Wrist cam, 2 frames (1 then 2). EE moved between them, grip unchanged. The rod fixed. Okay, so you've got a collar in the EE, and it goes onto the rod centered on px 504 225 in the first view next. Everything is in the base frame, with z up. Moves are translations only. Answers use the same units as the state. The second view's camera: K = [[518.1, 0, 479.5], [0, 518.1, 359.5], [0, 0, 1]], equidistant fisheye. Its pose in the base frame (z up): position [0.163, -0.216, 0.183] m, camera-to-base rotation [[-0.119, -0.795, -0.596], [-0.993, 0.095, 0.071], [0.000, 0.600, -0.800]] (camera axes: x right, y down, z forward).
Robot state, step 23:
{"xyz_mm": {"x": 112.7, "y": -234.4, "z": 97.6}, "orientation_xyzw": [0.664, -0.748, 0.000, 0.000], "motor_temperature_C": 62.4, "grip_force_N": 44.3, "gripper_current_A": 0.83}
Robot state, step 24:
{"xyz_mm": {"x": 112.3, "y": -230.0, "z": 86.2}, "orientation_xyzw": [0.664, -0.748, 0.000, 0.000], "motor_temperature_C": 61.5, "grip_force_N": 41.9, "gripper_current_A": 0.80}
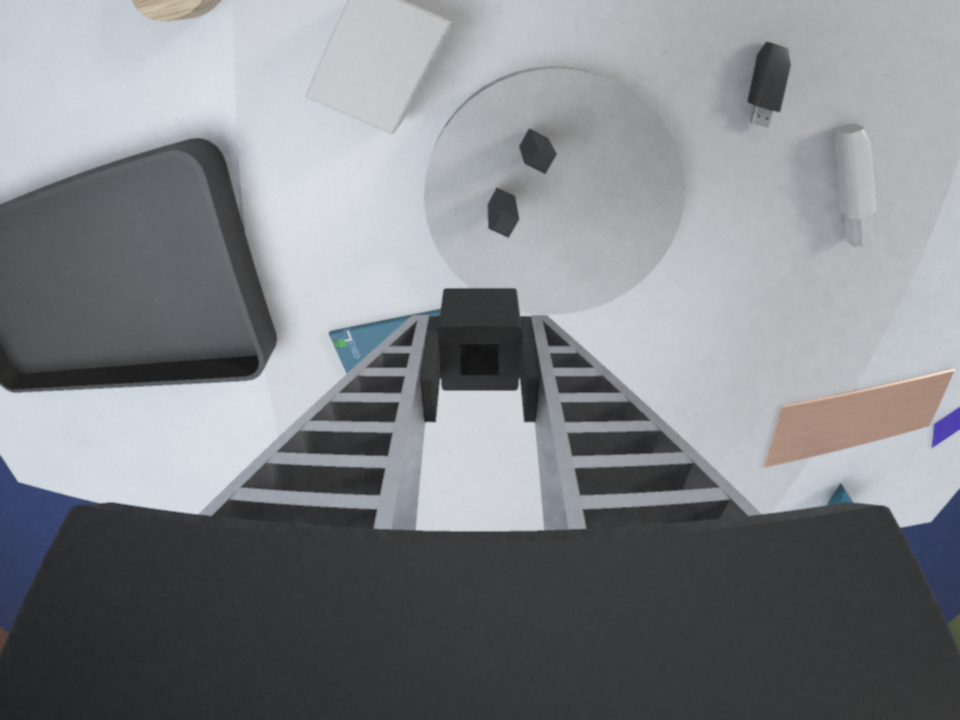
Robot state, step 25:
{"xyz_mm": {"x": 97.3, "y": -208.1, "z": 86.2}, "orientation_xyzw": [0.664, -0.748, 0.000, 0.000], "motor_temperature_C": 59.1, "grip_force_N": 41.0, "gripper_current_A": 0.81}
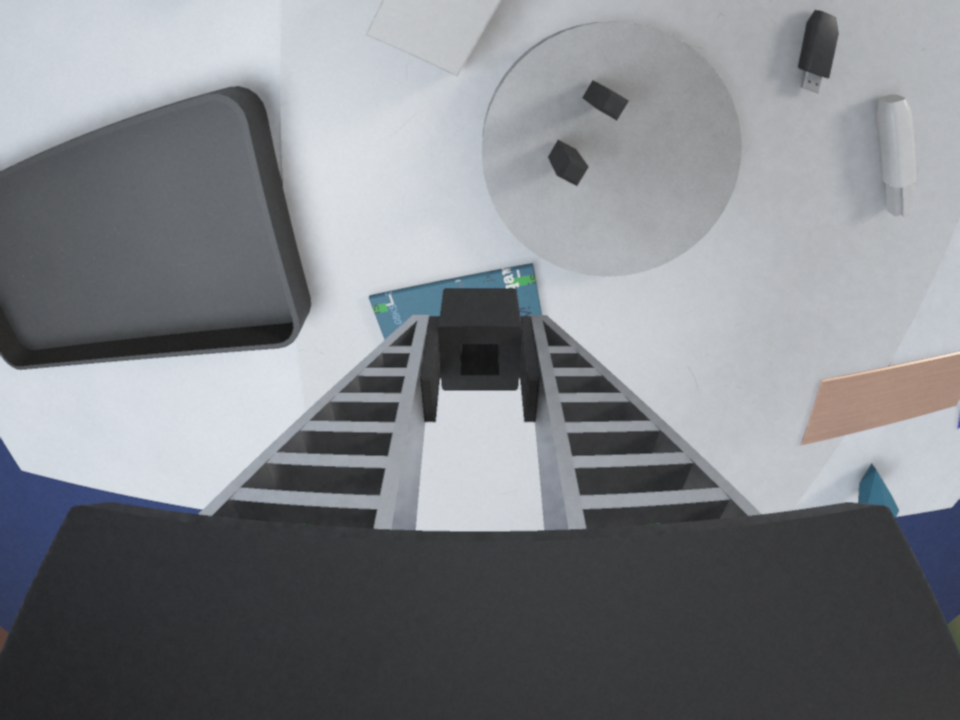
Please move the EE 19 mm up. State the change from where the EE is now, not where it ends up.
{"x": 0.0, "y": 0.0, "z": 19.0}

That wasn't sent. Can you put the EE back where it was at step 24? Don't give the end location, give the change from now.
{"x": 15.0, "y": -21.9, "z": 0.0}
